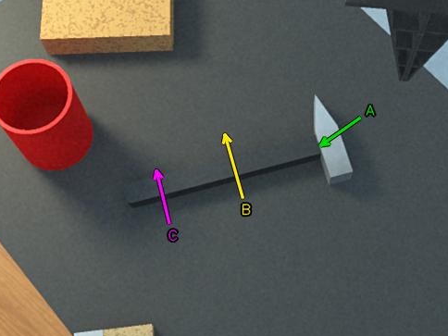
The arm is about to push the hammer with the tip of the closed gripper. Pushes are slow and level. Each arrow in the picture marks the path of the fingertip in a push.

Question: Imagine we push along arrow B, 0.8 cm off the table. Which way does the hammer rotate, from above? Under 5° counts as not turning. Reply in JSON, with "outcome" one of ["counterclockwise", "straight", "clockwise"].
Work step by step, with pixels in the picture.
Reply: The push goes from (242, 197) to (225, 134).
In the picture, it goes mostly up.
The center of mass is at (316, 149).
The push's line passes left of the center of mass.
Pushing up, left of the center of mass, turns it clockwise.
Answer: {"outcome": "clockwise"}
